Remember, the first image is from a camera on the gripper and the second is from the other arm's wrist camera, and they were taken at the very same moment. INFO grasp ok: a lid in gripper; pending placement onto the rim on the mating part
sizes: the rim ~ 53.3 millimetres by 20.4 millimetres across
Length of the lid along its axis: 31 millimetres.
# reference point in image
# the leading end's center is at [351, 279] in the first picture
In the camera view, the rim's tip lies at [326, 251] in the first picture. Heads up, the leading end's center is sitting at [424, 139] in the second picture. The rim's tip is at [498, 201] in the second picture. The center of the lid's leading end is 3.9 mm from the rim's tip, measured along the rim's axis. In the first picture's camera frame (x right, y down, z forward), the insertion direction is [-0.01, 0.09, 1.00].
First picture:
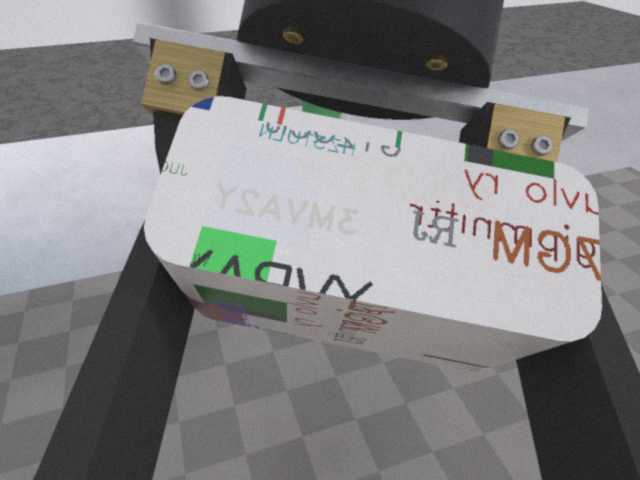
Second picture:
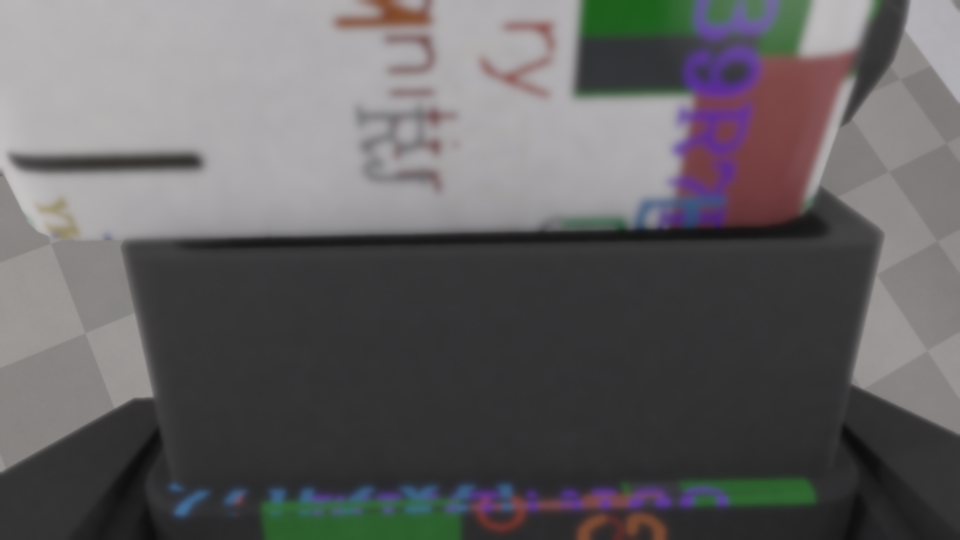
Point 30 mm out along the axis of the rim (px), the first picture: [329, 234]
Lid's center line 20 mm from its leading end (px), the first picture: [368, 240]
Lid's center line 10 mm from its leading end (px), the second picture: [417, 22]
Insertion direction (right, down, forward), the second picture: [0.01, 0.91, 0.41]
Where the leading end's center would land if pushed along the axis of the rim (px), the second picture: [426, 183]
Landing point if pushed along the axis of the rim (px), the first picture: [350, 279]
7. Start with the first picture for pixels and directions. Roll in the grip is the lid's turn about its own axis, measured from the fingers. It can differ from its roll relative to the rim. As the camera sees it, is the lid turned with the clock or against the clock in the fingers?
with
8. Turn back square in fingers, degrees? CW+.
-7°
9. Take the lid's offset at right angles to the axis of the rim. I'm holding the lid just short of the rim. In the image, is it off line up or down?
down
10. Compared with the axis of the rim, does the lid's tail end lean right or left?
Right
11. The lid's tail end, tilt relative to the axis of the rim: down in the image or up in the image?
Up
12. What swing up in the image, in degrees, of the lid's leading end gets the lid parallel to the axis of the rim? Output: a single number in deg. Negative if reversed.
16
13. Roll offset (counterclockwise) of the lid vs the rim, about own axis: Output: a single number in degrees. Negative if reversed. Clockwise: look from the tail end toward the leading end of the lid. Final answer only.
0
